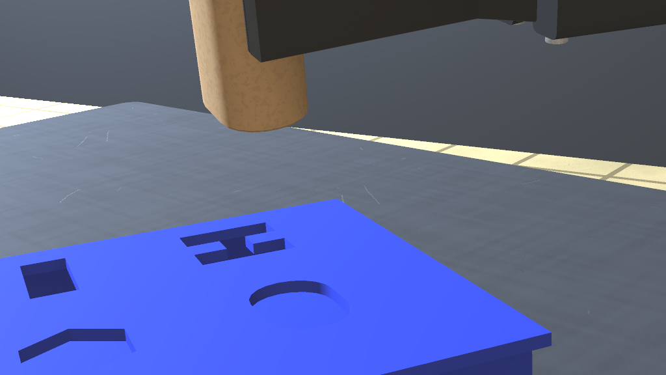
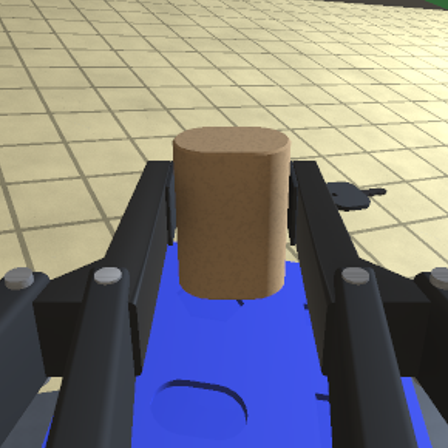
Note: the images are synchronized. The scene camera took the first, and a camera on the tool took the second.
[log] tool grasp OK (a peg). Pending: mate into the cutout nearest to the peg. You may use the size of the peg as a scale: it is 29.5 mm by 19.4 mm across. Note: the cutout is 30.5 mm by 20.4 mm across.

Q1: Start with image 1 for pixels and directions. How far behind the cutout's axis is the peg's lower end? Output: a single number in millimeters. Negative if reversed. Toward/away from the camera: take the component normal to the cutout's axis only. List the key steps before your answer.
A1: Image 1: lower end at (255, 107), cutout at (299, 303)
Image 2: lower end at (231, 279), cutout at (199, 408)
Let g be the gap along the axis, d the offset away from image 1's camera, and s the offset to the right in image 1
s ≈ -6.3 mm
In image 1 it looks 43.4 mm out along the axis: 0.93 g + 0.38 d + 0.01 s = 43.4
In image 2 it looks 0.5 mm across the axis (right is positive): 0.98 d - 0.2 s = 0.5
Solving: g = 47.1 mm, d = -0.8 mm
Final answer: -0.8
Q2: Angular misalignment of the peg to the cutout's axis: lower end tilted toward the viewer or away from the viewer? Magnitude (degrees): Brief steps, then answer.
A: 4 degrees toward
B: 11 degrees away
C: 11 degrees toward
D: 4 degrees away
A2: Lower end at (255, 107)
10 mm back along its center line: (250, 63)
If it were straight, that would be at (251, 61)
The difference has a component of 1.3 px toward the viewer
At about 0.67 px/mm, that's 1.3 / 0.67 = 1.9 mm
Its rear end leans asin(1.9 / 10) = 11° that way, so its lower end points away from the viewer
Final answer: B
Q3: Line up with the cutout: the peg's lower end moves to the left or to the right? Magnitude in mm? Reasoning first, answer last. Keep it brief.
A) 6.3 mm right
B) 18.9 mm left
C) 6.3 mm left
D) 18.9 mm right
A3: Lower end at (255, 107), cutout at (299, 303)
Gap along the axis ≈ 47.2 mm
Pushed straight in, it lands at (272, 307)
Its miss has a component of 27.2 px to the left
Scale that way ≈ 4.3 px/mm
Offset = 27.2 / 4.3 = 6.3 mm
Final answer: A
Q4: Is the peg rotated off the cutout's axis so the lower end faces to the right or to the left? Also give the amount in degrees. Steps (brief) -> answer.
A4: Lower end at (255, 107)
10 mm back along its center line: (250, 63)
If it were straight, that would be at (251, 61)
The difference has a component of 1.0 px to the left
At about 4.65 px/mm, that's 1.0 / 4.65 = 0.2 mm
Its rear end leans asin(0.2 / 10) = 1° that way, so its lower end points to the right
Final answer: right, 1 degree
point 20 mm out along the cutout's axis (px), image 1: (292, 221)
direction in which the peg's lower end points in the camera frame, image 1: [0.07, 0.89, 0.46]
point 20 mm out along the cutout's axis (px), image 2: (210, 363)
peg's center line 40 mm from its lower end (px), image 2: (231, 146)
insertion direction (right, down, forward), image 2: [-0.18, 0.85, 0.49]
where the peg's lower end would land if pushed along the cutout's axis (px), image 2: (205, 392)
